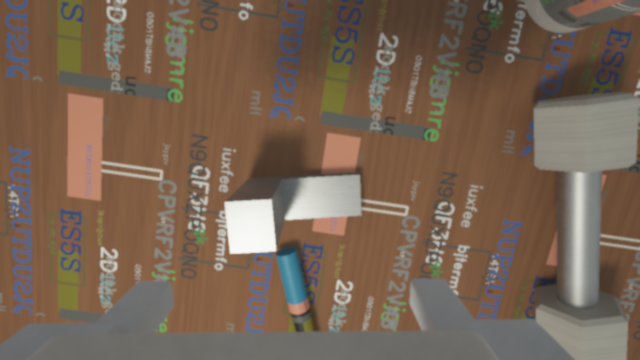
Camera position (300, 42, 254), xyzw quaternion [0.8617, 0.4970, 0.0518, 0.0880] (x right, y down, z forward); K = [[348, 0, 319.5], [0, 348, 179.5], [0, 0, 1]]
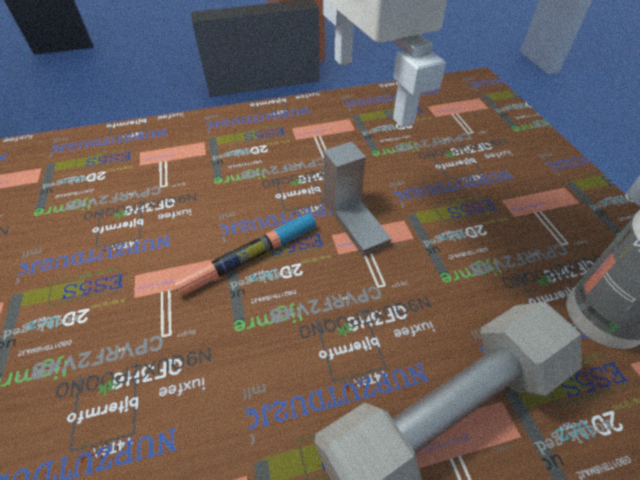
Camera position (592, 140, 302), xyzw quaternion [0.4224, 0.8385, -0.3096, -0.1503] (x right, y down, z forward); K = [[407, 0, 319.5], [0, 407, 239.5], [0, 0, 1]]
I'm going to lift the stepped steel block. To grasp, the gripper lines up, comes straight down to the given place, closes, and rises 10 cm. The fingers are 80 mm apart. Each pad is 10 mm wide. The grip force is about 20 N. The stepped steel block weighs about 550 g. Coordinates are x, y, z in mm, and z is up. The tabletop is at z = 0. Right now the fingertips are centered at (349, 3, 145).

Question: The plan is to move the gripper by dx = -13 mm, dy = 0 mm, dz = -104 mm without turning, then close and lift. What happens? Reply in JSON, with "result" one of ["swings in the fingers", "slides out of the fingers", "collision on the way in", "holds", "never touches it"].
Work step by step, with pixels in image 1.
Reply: Open fingertips: (230, 189) and (358, 187)
Their height above the table: 41 mm
Way in: clear.
The fingers overlap it by 26 mm from their tips.
Width at the pads: 25 mm
Once gripped, the pads press on it head-on.
Weight: about 550 g
Center of mass: (277, 206), 17 mm horizontally from the middle of where it's gripped
The pads can hold that.
Answer: {"result": "holds"}

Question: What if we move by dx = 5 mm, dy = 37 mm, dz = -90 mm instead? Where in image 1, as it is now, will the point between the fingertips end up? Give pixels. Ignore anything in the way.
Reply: (361, 189)

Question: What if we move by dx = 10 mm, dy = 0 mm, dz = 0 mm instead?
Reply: (306, 314)

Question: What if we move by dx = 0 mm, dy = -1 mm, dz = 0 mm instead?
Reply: (288, 292)
